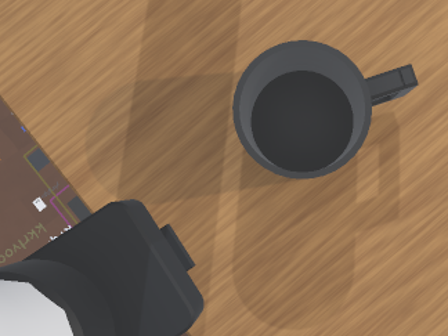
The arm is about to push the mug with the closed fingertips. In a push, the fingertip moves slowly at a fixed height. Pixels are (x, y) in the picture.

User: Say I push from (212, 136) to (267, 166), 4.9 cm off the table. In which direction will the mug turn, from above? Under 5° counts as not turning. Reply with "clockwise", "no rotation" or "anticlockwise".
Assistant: anticlockwise
